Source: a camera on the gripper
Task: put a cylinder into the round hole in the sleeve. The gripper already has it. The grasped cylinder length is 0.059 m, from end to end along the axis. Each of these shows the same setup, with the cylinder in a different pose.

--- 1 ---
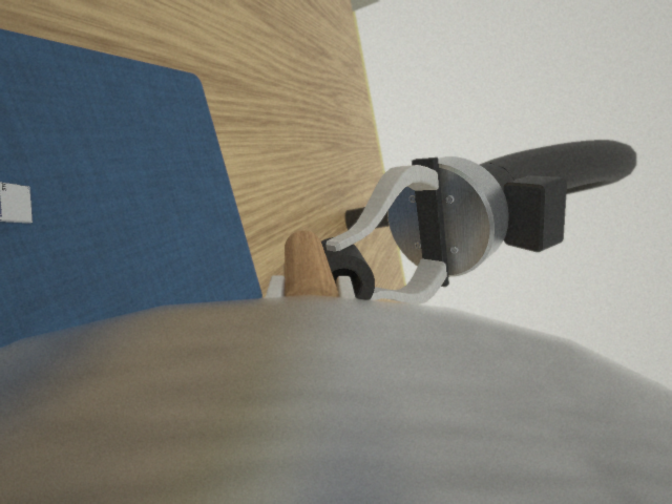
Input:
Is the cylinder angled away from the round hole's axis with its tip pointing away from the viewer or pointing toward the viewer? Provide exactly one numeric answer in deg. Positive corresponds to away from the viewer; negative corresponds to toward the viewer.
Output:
0.1

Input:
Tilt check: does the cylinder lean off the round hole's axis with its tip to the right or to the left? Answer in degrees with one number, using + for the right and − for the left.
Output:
-0.1
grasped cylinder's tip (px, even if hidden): x=303, y=247
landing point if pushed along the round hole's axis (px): x=302, y=243
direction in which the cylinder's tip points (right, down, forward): [-0.13, -0.30, 0.94]
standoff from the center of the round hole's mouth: 5.3 mm

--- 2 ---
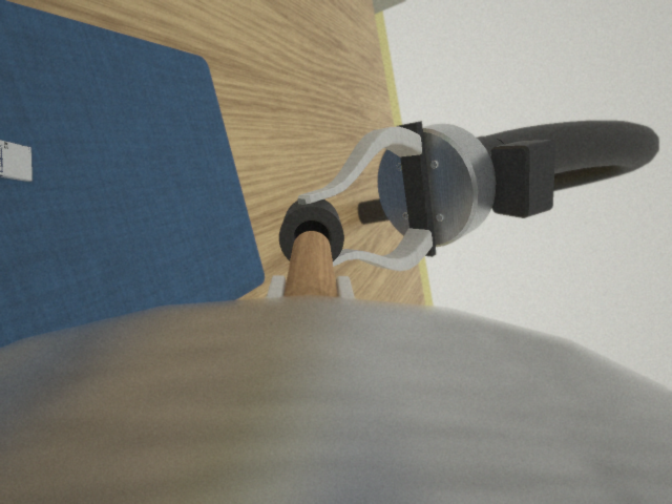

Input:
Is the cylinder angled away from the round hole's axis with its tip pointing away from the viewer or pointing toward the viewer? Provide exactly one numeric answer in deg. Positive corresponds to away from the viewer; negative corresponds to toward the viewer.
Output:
0.0

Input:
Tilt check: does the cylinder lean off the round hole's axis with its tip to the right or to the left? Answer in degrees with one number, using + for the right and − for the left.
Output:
0.0
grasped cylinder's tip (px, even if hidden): x=311, y=248
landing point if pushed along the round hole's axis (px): x=311, y=238
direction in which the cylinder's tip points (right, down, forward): [-0.06, -0.30, 0.95]
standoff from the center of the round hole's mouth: 15.6 mm

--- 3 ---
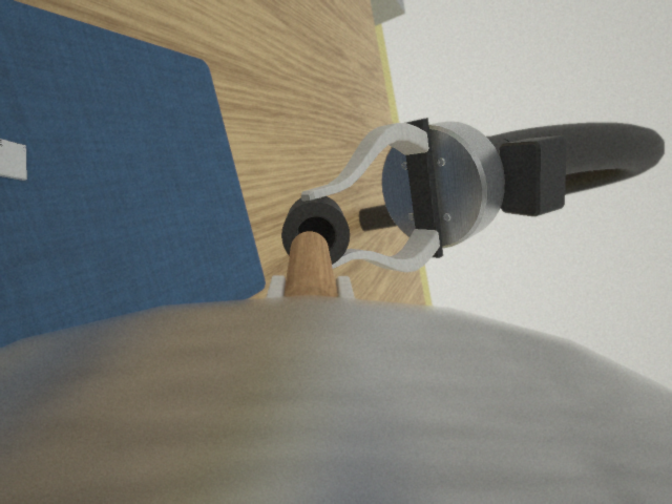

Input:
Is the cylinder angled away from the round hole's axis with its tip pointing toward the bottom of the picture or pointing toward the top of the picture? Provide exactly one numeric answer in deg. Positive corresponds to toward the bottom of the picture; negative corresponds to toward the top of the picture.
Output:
-1.3

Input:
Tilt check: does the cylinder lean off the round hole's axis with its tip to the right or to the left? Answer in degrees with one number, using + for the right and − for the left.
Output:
-1.1
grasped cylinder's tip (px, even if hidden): x=309, y=248
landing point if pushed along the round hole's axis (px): x=309, y=243
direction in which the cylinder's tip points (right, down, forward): [-0.08, -0.29, 0.95]

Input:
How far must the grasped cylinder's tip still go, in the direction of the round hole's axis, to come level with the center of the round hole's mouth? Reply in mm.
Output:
Unclear from nearly end-on: probably 1 to 18 mm. A side view would settle it.

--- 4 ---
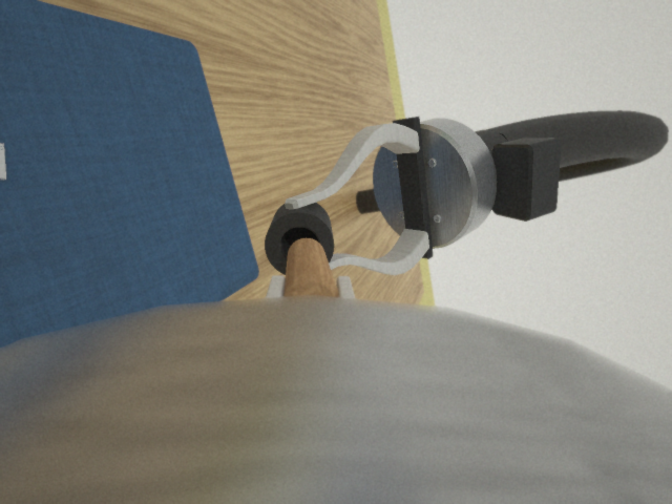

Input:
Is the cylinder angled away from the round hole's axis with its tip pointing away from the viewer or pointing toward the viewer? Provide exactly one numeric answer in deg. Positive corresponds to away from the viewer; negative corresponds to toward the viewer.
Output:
7.2

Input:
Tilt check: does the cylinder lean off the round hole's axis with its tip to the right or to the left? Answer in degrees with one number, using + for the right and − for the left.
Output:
-2.2
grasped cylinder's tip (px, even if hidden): x=306, y=255
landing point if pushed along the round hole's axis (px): x=306, y=251
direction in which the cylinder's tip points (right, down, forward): [-0.11, -0.22, 0.97]
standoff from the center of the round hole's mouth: 5.1 mm

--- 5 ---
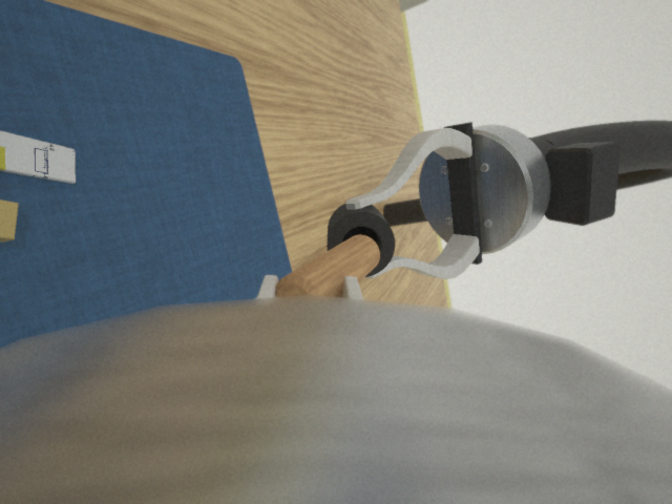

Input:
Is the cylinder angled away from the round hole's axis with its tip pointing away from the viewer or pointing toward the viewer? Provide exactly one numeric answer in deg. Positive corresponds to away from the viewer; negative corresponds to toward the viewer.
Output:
8.3

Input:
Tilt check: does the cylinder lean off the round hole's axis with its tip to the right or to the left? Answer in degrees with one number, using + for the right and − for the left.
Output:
23.5
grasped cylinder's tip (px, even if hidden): x=363, y=252
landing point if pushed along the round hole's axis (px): x=361, y=245
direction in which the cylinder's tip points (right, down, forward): [0.41, -0.25, 0.88]
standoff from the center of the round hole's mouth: 10.6 mm

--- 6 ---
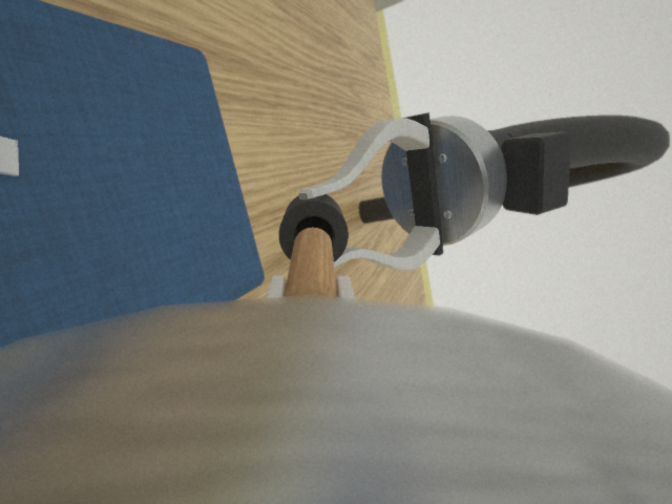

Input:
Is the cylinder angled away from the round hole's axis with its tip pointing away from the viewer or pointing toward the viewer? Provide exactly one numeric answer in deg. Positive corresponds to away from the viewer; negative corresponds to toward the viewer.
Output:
-2.3

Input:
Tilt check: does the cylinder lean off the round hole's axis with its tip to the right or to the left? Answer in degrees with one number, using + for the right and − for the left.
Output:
0.8
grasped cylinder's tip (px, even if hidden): x=313, y=244
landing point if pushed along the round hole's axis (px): x=313, y=241
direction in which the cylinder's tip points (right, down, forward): [-0.05, -0.34, 0.94]

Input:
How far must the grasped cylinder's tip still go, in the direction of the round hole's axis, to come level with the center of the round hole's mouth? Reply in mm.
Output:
Unclear from nearly end-on: probably 0 to 15 mm. A side view would settle it.
